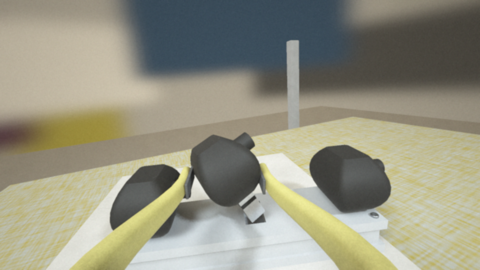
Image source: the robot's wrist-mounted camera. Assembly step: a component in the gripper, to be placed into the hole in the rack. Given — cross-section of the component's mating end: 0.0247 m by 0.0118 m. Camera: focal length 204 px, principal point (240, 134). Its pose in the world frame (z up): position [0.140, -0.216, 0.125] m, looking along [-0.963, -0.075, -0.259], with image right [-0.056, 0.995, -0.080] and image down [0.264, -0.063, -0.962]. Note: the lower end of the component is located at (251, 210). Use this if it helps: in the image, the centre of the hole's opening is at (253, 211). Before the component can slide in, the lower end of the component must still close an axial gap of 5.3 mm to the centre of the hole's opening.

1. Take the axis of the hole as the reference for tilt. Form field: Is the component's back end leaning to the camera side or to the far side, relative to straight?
The back end leans 3° to the camera side.
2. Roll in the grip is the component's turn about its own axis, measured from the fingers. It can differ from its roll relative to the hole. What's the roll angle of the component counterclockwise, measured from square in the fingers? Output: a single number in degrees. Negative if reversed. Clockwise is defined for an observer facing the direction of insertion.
19
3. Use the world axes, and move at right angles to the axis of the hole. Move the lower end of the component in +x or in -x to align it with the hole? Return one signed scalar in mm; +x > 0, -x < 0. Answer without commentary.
-5.5
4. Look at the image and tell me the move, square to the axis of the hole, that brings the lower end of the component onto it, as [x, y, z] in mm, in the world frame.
[-5.5, 0.6, 0.0]
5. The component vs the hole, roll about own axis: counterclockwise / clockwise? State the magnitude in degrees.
Counterclockwise, 19 degrees
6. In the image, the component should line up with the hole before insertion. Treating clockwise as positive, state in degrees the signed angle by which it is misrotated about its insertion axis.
-19°
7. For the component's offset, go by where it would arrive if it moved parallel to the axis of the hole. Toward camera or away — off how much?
5.5 mm toward the camera.
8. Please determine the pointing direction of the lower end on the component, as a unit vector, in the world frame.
[-0.06, 0.44, -0.90]
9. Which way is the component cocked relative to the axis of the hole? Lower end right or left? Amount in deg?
Right, 26 degrees
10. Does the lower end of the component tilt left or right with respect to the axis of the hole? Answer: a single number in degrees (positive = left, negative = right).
-26
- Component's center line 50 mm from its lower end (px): (214, 156)
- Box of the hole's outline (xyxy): [241, 200, 266, 224]
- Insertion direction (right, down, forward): [0.08, 0.96, 0.26]
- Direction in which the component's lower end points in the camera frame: [0.51, 0.82, 0.26]
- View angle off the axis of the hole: 54 degrees
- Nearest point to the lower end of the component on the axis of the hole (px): (252, 205)
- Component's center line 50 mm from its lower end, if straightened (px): (246, 146)
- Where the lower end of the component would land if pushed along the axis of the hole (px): (252, 216)
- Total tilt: 26 degrees
